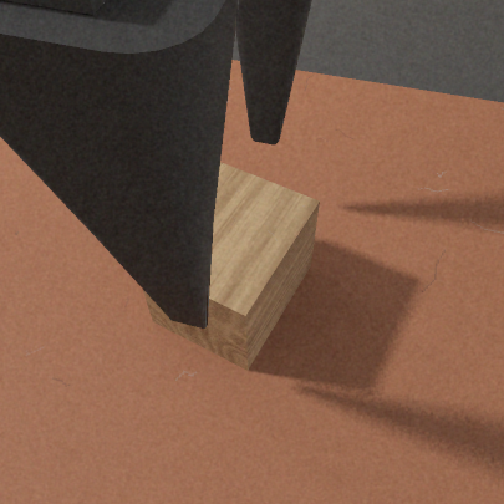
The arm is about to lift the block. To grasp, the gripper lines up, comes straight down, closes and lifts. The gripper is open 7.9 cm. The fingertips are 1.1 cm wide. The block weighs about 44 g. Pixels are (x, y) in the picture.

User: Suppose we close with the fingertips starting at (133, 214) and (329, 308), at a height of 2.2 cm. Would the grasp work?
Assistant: Yes.
